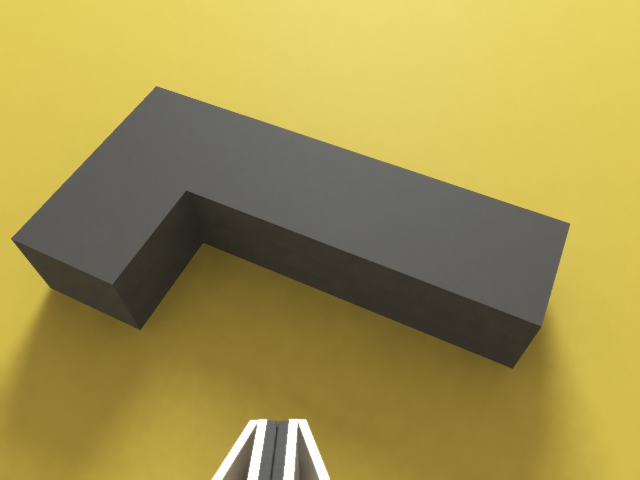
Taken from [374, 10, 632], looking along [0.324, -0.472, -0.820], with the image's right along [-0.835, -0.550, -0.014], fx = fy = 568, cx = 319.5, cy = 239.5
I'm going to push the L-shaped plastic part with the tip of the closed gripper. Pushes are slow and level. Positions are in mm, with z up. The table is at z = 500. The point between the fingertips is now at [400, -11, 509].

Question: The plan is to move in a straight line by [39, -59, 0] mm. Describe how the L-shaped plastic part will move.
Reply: It slides, and turns counterclockwise by about 25° (seen from above).

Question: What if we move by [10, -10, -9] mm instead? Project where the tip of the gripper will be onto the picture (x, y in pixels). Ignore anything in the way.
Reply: [273, 401]
